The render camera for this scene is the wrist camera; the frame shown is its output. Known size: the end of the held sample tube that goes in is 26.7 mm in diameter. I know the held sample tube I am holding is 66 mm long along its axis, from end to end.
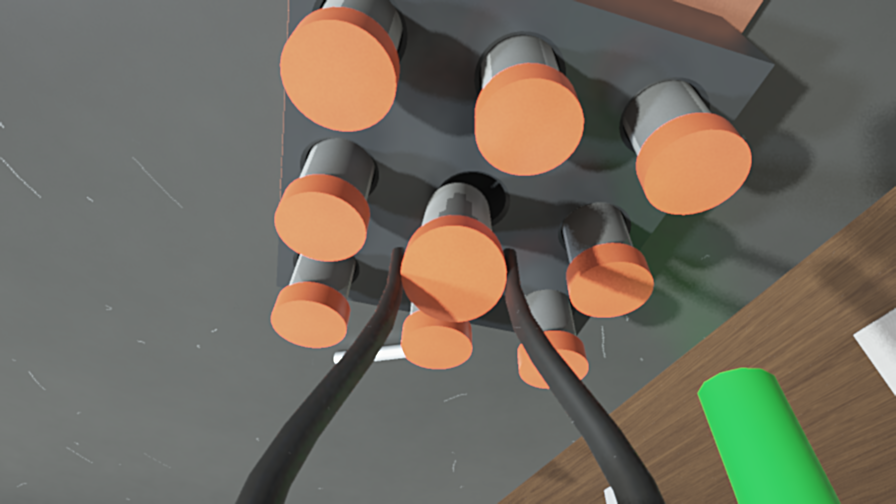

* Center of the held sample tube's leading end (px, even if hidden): x=457, y=213
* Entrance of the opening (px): x=472, y=202
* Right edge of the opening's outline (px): x=506, y=202
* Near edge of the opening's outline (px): x=473, y=174
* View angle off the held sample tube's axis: 16.9 degrees
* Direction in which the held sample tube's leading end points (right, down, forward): [0.03, -0.37, 0.93]
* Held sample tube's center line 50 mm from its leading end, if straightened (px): x=456, y=301
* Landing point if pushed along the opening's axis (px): x=458, y=206
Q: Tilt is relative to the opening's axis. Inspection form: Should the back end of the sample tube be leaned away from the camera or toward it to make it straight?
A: The back end should be leaned 21.5° away from the camera.
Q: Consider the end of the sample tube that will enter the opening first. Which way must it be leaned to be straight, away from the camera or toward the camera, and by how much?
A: Toward the camera, 21.5°
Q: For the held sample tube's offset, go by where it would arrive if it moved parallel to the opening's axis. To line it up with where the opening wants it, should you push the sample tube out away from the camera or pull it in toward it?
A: Pull in
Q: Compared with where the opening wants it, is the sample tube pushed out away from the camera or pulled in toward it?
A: Pushed out
